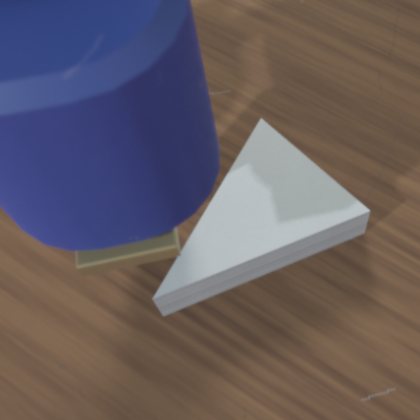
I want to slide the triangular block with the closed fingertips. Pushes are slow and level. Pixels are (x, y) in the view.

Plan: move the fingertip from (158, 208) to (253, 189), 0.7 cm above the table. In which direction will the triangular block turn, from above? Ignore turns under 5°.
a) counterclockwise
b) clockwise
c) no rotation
b
